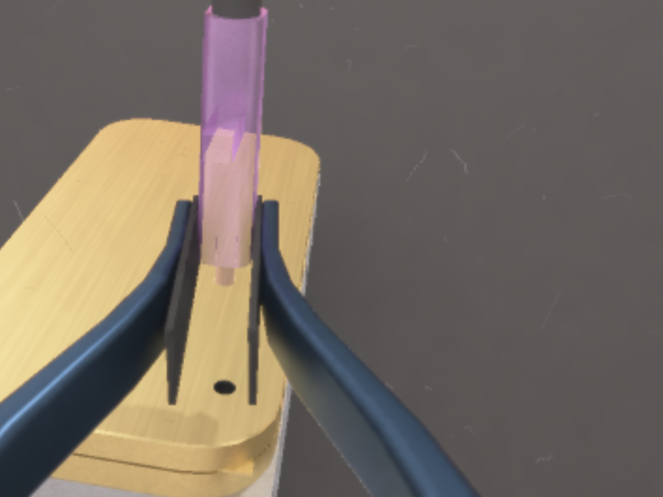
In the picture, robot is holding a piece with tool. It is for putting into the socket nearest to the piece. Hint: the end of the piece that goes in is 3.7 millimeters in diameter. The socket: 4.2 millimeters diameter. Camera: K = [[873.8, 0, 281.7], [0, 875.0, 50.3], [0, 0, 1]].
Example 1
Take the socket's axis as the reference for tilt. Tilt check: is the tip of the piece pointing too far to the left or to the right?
right

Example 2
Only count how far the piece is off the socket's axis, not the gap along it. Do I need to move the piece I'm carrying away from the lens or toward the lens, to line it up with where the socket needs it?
I need to move it away from the lens.

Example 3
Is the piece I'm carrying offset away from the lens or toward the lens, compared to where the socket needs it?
It's offset toward the lens.

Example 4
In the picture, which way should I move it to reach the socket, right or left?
right

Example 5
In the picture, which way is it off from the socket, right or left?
left
